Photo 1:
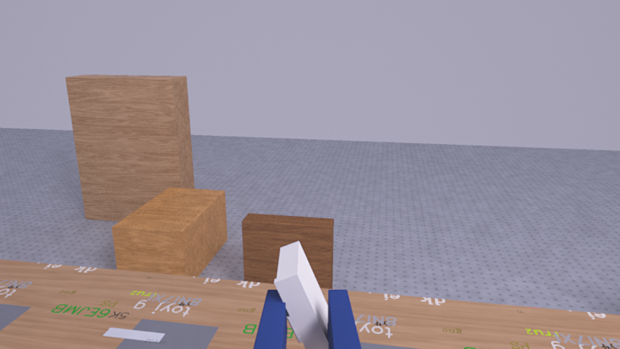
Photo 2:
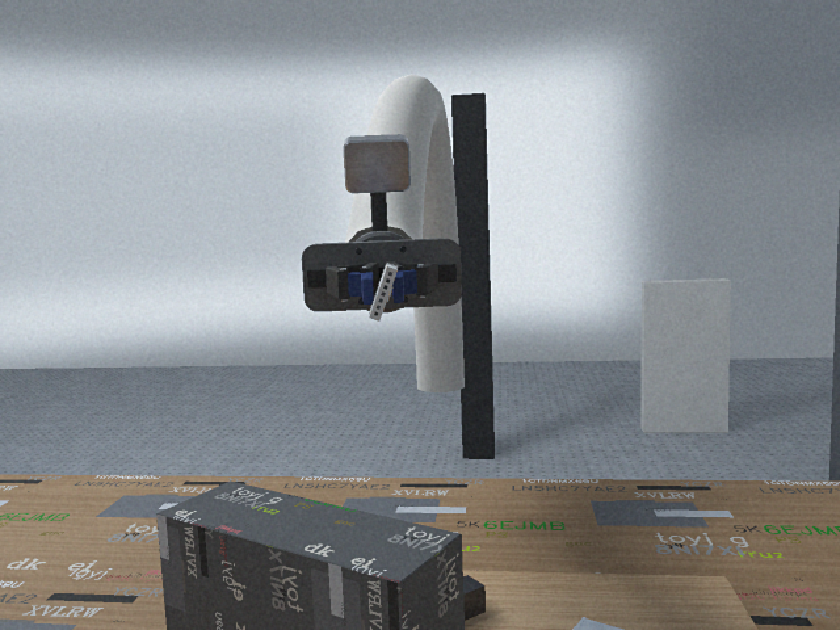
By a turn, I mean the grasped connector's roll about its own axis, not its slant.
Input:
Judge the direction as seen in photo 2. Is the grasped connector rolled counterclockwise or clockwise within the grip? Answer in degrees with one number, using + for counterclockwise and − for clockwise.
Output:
-21.9
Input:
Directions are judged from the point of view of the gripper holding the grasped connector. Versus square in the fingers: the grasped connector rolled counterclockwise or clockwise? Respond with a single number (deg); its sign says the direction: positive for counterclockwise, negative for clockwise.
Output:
21.9
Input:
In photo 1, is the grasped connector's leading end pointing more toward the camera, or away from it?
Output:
away
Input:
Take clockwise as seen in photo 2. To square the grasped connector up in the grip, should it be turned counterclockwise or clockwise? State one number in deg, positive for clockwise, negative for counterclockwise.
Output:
-21.9
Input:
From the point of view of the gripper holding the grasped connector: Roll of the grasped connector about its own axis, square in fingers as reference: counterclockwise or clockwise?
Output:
counterclockwise
